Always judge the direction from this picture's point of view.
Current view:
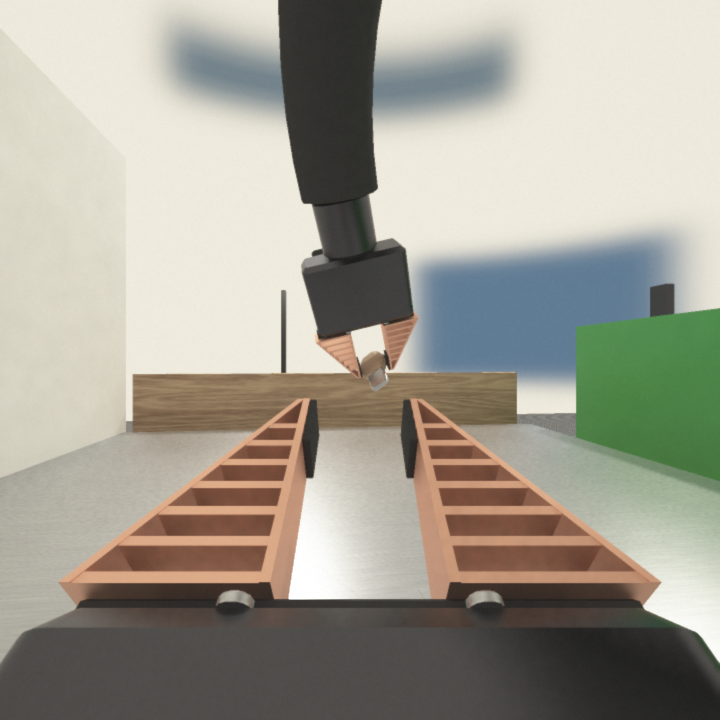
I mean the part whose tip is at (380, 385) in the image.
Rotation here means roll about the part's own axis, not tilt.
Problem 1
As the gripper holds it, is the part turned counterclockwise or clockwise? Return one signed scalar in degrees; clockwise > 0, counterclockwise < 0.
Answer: -27
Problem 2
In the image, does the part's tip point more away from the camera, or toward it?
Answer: toward
